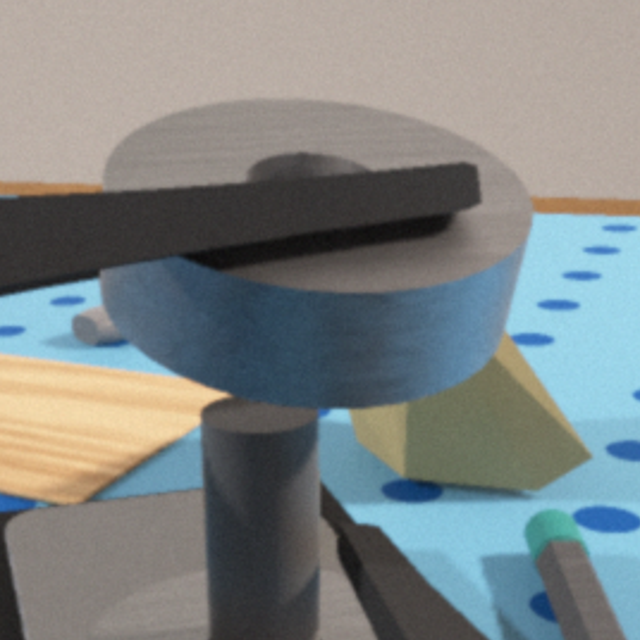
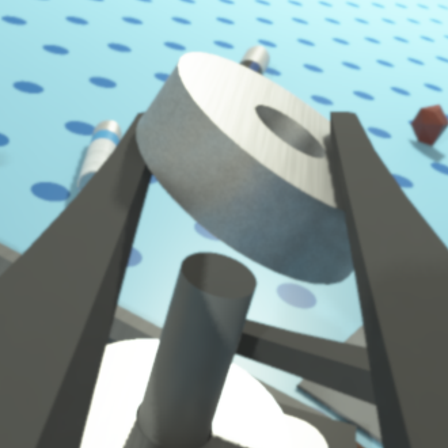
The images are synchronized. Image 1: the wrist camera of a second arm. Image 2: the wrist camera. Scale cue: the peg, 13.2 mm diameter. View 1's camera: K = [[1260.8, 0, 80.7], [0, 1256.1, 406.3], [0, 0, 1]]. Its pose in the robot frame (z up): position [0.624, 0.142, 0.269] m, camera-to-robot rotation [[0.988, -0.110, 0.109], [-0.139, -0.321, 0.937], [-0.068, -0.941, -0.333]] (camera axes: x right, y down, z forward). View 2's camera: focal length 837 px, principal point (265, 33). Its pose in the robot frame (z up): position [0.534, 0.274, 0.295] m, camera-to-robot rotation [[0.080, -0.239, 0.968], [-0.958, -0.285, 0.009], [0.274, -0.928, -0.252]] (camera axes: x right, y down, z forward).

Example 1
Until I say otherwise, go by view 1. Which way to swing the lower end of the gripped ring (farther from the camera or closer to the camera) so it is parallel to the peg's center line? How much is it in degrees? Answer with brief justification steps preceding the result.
If it were straight, the gripped ring would be seen about 75° from end-on
It's seen about 59° from end-on
Its top leans 75 - 59 = 16° closer to the camera, so its lower end points farther from the camera
Answer: Closer, 16 deg
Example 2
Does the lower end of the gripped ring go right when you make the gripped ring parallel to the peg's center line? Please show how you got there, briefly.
Lower end at (298, 292)
10 mm back along its center line: (310, 210)
If it were straight, that would be at (297, 201)
The difference has a component of 12.1 px right
At about 9.73 px/mm, that's 12.1 / 9.73 = 1.2 mm
Its top leans asin(1.2 / 10) = 7° that way, so its lower end points left
Answer: Yes
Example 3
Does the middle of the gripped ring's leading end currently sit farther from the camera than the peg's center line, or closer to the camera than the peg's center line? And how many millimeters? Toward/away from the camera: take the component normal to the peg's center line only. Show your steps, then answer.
View 1: lower end at (298, 292), peg at (259, 412)
View 2: lower end at (246, 192), peg at (219, 274)
Let g be the gap along the axis, d the offset away from view 1's camera, and s the offset to the right in view 1
s ≈ 4.5 mm
In view 1 it looks 12.8 mm out along the axis: 0.94 g + 0.34 d - 0.01 s = 12.8
In view 2 it looks 0.4 mm across the axis (right is positive): -0.97 d + 0.26 s = 0.4
Solving: g = 13.4 mm, d = 0.8 mm
Answer: Farther, 0.8 mm
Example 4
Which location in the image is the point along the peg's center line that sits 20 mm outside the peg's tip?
(255, 236)
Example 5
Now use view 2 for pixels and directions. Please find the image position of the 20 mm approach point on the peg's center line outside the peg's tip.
(251, 167)
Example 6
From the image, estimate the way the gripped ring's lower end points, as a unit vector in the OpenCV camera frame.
[-0.55, 0.81, 0.20]
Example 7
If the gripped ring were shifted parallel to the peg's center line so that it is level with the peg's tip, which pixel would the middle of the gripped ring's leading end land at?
(225, 261)
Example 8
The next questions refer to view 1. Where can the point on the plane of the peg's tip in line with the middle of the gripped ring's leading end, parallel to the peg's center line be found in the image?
(300, 409)
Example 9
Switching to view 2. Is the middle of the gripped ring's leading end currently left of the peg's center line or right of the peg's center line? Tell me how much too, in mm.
Right, 0.4 mm
